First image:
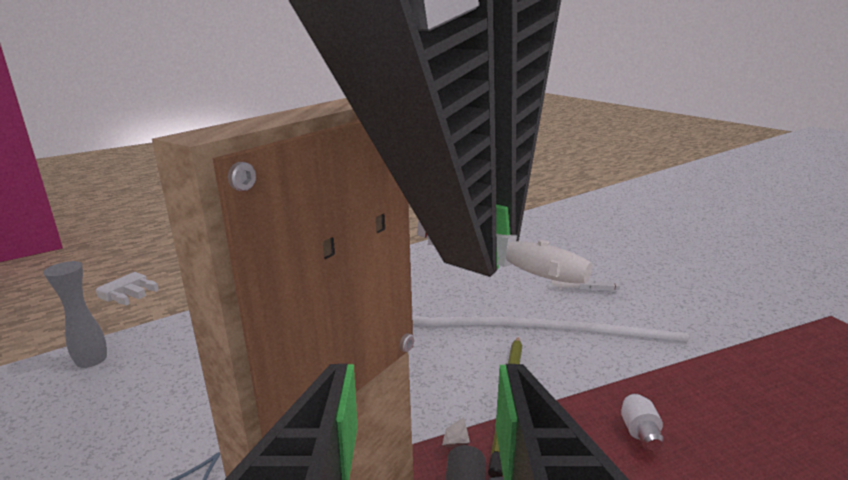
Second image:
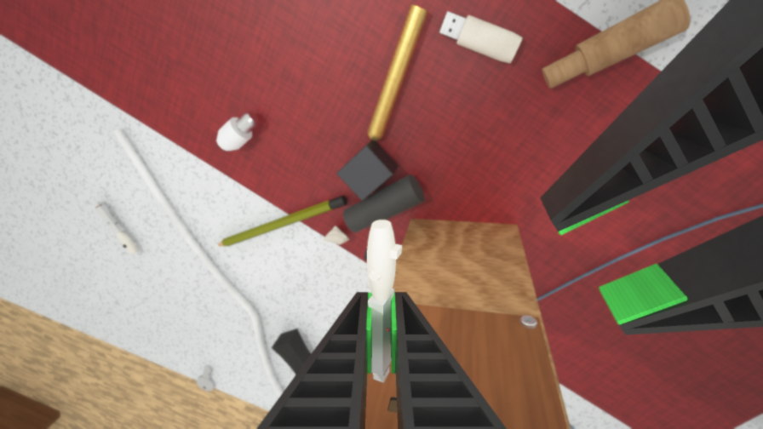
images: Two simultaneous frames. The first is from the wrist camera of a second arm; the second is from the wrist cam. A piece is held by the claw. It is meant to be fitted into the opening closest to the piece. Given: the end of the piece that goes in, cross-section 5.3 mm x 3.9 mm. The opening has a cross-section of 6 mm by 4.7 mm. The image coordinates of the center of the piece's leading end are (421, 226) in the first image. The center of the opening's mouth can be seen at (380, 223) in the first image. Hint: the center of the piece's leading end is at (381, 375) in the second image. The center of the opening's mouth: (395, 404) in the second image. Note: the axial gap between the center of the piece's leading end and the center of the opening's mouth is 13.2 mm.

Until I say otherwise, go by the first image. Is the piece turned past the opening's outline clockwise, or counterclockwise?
clockwise
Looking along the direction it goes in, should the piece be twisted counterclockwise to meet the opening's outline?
Yes.
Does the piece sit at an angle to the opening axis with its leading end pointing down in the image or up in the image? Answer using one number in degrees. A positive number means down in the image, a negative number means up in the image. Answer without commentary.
-1
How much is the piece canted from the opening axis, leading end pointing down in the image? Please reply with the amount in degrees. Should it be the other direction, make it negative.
-1
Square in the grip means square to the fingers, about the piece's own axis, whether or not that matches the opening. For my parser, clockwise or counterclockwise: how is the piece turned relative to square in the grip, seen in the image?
clockwise
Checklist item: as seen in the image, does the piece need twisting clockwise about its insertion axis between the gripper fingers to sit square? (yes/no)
No
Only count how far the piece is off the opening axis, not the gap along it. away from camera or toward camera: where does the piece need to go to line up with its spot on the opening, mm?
toward camera, 4.0 mm
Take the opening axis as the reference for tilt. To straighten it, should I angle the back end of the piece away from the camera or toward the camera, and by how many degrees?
Away from the camera, 2 degrees
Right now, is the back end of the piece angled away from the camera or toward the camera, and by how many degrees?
Toward the camera, 2 degrees
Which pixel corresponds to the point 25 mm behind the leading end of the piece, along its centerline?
(487, 245)
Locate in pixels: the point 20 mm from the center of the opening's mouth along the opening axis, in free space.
(430, 236)
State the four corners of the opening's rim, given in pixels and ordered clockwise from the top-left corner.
(375, 217), (384, 212), (385, 229), (376, 234)
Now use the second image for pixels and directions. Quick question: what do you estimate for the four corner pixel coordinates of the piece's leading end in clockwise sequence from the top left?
(379, 367), (389, 371), (383, 383), (372, 379)
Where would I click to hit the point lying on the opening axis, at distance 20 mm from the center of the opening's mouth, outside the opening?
(394, 361)
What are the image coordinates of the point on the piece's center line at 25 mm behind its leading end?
(381, 315)
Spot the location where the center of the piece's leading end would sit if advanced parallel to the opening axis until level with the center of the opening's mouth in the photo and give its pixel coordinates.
(382, 403)
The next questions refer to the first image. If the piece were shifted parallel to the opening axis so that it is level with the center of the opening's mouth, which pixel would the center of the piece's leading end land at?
(389, 218)
